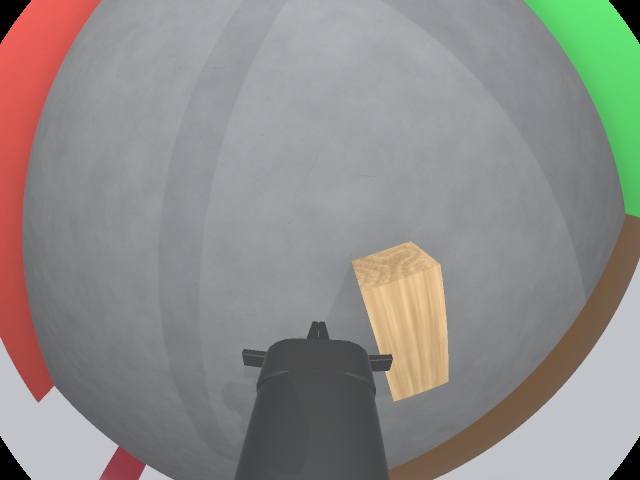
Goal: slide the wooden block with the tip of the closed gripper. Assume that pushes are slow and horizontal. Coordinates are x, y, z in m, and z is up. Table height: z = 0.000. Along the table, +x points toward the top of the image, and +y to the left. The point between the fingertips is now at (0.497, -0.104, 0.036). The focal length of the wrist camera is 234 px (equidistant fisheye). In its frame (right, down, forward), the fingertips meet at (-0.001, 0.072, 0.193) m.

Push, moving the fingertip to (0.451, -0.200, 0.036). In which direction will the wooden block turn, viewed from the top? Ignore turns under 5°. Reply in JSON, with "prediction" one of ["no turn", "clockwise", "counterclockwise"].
{"prediction": "counterclockwise"}

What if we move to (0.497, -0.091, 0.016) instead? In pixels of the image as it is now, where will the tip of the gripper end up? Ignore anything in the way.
(305, 312)

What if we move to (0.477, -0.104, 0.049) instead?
(318, 351)
